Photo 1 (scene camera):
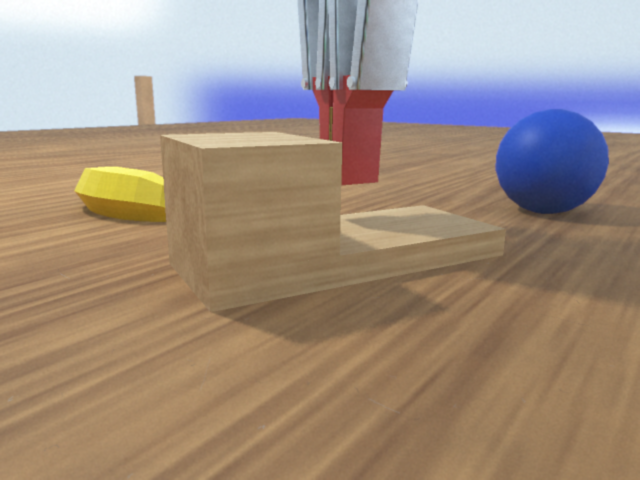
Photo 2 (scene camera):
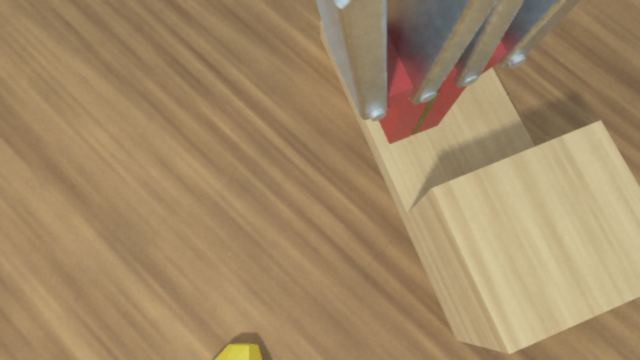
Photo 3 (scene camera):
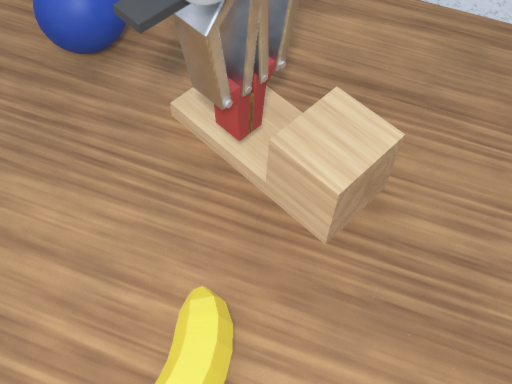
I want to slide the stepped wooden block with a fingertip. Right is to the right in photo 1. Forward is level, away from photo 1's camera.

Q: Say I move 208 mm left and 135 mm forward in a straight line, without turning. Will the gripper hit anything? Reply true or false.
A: false
